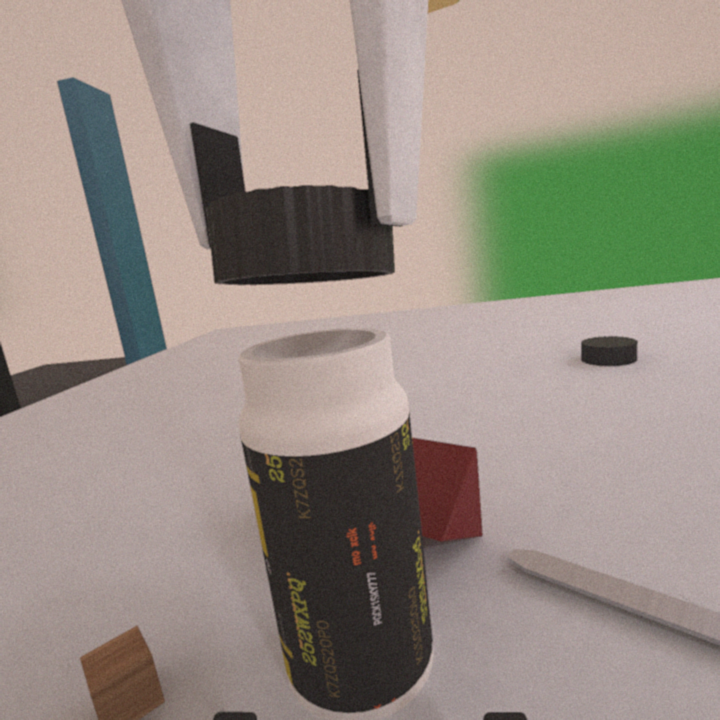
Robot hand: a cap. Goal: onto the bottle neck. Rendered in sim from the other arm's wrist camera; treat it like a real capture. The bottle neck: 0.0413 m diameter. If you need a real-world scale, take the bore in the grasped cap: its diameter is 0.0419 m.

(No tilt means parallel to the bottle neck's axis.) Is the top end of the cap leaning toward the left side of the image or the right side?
Right side
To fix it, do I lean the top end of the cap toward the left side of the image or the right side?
Left side
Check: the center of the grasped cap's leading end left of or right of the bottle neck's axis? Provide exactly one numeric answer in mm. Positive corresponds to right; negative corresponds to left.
0.4
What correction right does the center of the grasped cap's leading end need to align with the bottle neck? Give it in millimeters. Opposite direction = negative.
-0.4
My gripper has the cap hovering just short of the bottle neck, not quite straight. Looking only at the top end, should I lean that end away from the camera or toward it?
Toward the camera.
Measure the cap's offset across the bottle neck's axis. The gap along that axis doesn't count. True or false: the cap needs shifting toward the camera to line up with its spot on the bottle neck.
False
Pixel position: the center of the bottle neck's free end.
(314, 342)
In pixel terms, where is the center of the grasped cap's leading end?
(306, 278)
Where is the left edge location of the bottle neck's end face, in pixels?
(241, 352)
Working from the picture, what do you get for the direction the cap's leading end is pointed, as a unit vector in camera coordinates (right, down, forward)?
[0.06, 0.99, 0.12]
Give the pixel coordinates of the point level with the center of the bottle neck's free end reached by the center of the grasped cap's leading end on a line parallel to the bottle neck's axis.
(316, 344)
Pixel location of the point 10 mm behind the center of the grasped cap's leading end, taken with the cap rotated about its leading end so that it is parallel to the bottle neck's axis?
(300, 239)
